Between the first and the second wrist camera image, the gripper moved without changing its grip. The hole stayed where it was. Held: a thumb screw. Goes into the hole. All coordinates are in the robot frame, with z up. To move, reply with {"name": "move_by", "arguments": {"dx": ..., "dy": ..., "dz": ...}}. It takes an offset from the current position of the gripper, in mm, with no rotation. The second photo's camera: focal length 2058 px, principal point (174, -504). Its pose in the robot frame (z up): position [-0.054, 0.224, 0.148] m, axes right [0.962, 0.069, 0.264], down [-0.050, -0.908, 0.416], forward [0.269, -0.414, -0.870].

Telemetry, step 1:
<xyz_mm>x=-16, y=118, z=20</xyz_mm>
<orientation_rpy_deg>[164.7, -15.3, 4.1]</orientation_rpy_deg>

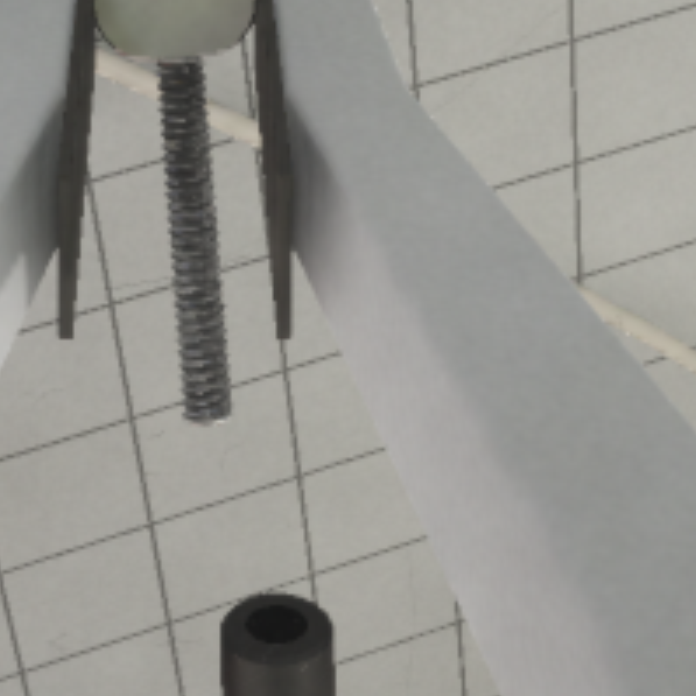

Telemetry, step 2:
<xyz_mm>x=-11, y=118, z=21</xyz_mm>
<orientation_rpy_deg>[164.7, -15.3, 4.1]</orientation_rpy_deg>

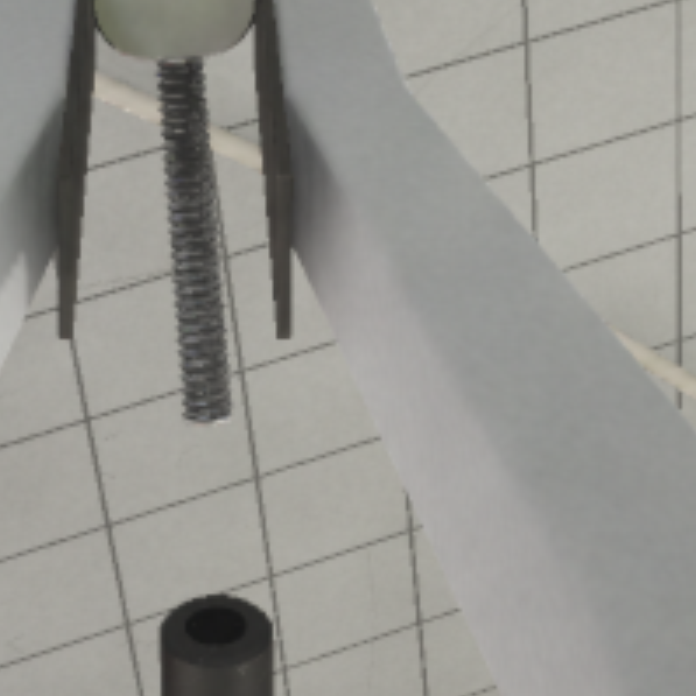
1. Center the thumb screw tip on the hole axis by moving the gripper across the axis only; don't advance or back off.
{"name": "move_by", "arguments": {"dx": 0, "dy": 1, "dz": 1}}
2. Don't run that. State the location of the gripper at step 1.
x=-16, y=118, z=20
